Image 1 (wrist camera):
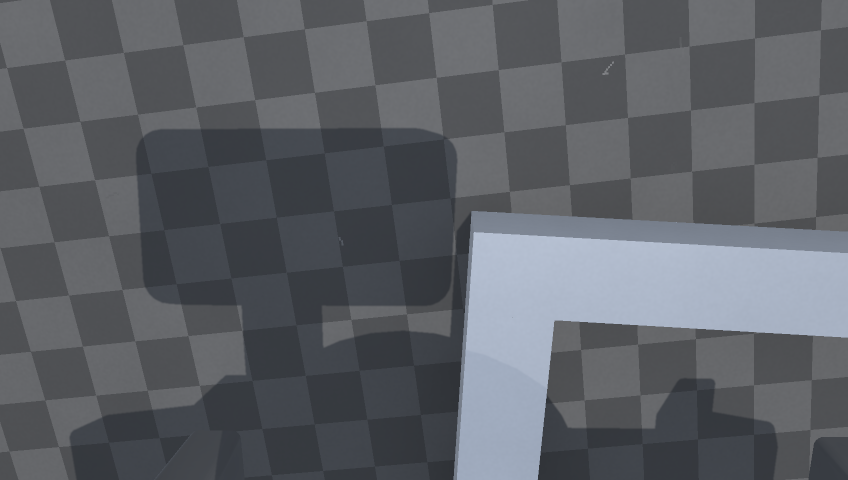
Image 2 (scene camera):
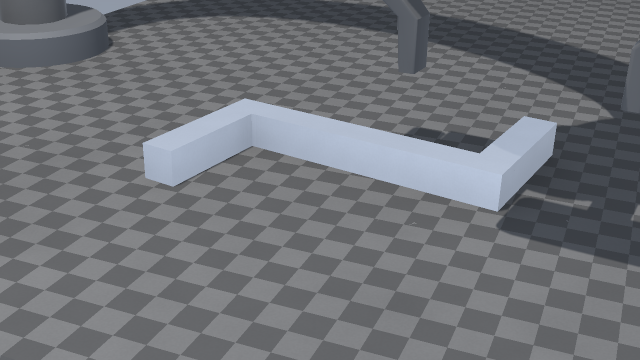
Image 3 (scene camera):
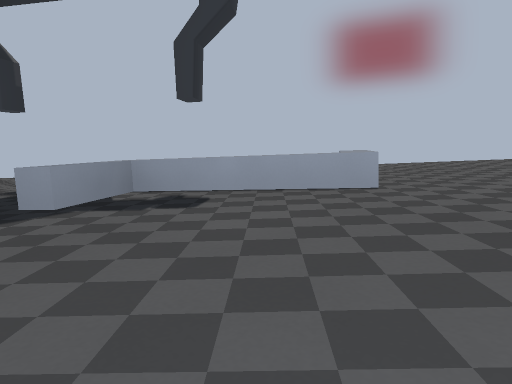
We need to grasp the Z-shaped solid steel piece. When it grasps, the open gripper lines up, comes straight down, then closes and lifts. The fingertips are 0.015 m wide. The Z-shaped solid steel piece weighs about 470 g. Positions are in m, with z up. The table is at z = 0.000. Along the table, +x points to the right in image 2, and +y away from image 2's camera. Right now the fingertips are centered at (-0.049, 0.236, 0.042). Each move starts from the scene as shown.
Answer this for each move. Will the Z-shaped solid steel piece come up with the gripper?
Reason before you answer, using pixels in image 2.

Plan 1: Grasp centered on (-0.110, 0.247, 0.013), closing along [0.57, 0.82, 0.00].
Open fingertips: (306, 171) and (410, 114)
Their height above the table: 0.013 m
Way in: clear.
The fingers overlap it by 0.003 m from their tips.
Width at the pads: 0.015 m
Once gripped, the pads press on it head-on.
Weight: about 470 g
Center of mass: (358, 149), 0.002 m horizontally from the middle of where it's gripped
The pads can hold that.
Answer: Yes

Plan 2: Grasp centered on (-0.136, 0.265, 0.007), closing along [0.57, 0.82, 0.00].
Open fingertips: (244, 165) and (353, 112)
Their height above the table: 0.007 m
Way in: clear.
The fingers overlap it by 0.009 m from their tips.
Width at the pads: 0.015 m
Once gripped, the pads press on it head-on.
Weight: about 470 g
Center of mass: (358, 149), 0.030 m horizontally from the middle of where it's gripped
The pads can hold that.
Answer: Yes

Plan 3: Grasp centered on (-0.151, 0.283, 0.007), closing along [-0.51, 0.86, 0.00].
Open fingertips: (236, 96) and (318, 151)
Their height above the table: 0.007 m
Way in: a finger hits the Z-shaped solid steel piece at (334, 132).
Answer: No

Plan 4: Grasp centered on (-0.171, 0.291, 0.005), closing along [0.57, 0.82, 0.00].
Open fingertips: (172, 143) and (286, 96)
Their height above the table: 0.005 m
Way in: a finger hits the Z-shaped solid steel piece at (182, 126).
Answer: No

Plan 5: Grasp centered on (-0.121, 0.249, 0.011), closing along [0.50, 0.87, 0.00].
Open fingertips: (287, 176) and (380, 115)
Their height above the table: 0.011 m
Way in: clear.
The fingers overlap it by 0.005 m from their tips.
Width at the pads: 0.015 m
Once gripped, the pads press on it head-on.
Weight: about 470 g
Center of mass: (358, 149), 0.008 m horizontally from the middle of where it's gripped
The pads can hold that.
Answer: Yes

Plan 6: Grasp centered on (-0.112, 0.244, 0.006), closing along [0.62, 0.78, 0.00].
Open fingertips: (297, 187) and (411, 130)
Their height above the table: 0.006 m
Way in: clear.
The fingers overlap it by 0.010 m from their tips.
Width at the pads: 0.016 m
Once gripped, the pads press on it about 5° from head-on.
Weight: about 470 g
Center of mass: (358, 149), 0.003 m horizontally from the middle of where it's gripped
The pads can hold that.
Answer: Yes

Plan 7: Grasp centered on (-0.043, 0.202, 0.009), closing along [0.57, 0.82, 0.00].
Open fingertips: (497, 236) and (577, 161)
Their height above the table: 0.009 m
Way in: clear.
Between the pads: nothing. They close 0.007 m to the side of it.
Answer: No

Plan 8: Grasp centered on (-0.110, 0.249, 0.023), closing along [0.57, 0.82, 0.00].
Open fingertips: (307, 144) and (412, 91)
Their height above the table: 0.023 m
Way in: clear.
Between the pads: nothing. They close 0.007 m short of it.
Answer: No
